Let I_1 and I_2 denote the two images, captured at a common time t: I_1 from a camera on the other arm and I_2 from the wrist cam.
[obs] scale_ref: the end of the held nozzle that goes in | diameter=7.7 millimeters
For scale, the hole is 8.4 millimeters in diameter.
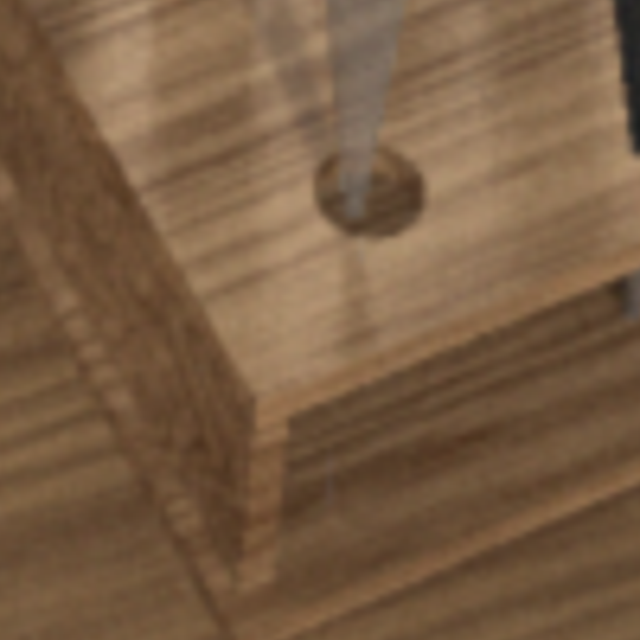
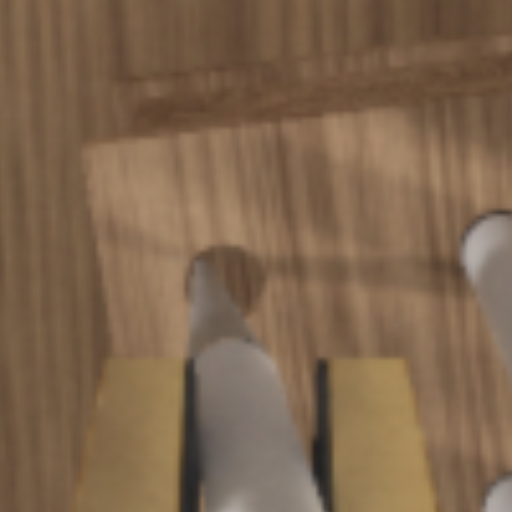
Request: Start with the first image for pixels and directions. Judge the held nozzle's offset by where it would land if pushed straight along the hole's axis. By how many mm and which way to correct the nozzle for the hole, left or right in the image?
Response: 1 mm right
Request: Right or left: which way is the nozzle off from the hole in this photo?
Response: It's off to the left.
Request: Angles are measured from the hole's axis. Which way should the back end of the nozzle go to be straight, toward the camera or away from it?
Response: Toward the camera, by 5°.
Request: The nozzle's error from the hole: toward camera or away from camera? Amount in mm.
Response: Toward camera, 3 mm.
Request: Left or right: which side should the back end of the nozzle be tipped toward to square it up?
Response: Right
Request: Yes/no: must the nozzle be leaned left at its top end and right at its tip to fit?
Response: no
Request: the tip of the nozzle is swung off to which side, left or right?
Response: right
